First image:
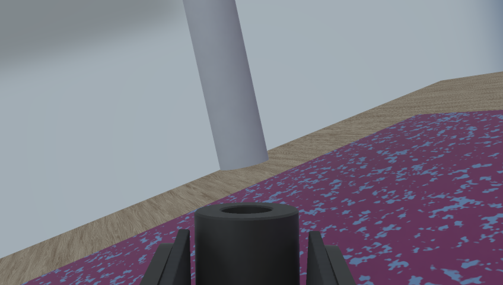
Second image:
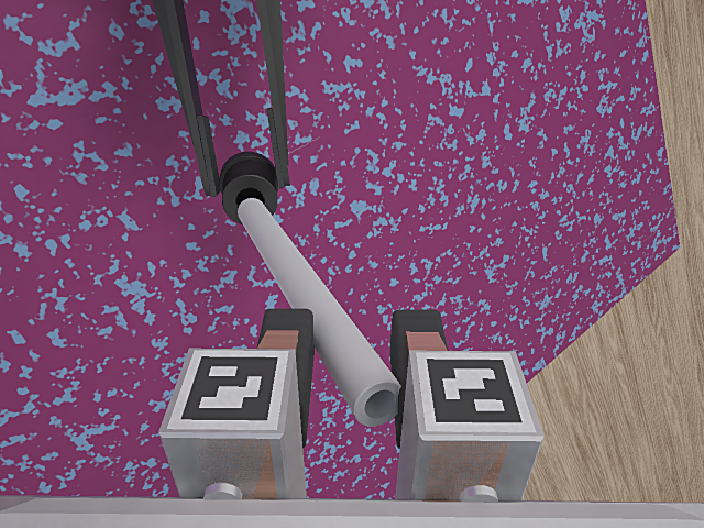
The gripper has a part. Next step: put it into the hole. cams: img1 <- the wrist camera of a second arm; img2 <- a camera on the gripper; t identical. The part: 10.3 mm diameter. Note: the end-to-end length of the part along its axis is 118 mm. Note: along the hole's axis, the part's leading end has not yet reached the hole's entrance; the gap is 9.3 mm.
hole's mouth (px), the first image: (246, 209)
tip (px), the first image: (244, 164)
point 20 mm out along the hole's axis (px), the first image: (245, 112)
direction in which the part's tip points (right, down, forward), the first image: [0.21, 0.97, 0.08]
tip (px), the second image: (251, 211)
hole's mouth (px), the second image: (250, 201)
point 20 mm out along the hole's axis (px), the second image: (251, 223)
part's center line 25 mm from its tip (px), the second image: (266, 234)
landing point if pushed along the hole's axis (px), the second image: (251, 201)
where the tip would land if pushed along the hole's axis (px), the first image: (245, 209)

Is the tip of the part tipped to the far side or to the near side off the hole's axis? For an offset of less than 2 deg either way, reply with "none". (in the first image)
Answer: far side

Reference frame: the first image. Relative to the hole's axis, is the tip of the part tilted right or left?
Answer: right

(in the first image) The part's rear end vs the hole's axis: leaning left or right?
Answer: left

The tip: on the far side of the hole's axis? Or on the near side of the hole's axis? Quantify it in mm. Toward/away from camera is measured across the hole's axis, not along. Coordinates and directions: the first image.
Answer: 0 mm
